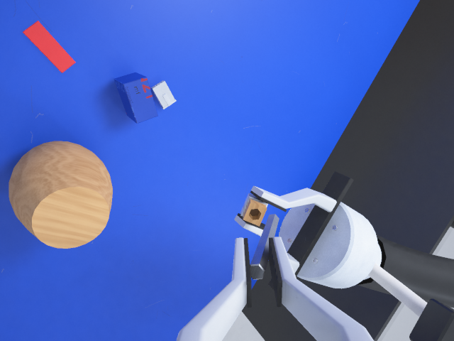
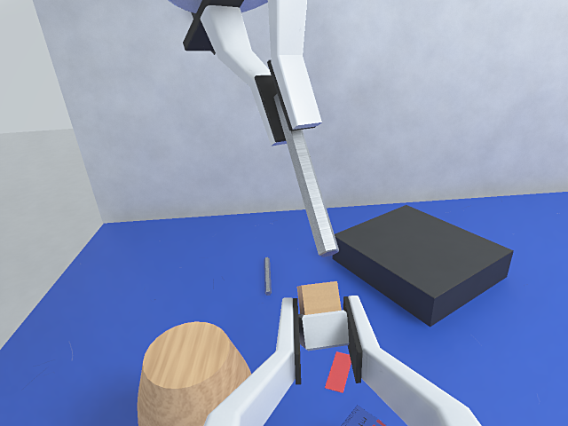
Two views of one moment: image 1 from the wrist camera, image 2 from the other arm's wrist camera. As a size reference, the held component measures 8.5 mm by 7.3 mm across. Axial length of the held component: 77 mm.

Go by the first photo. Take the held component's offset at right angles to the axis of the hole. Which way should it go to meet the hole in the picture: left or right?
Left
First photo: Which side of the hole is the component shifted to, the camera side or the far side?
The far side, 3.4 mm.
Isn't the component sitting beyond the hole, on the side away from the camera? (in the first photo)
Yes
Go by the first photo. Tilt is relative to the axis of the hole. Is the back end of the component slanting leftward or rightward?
It slants leftward.
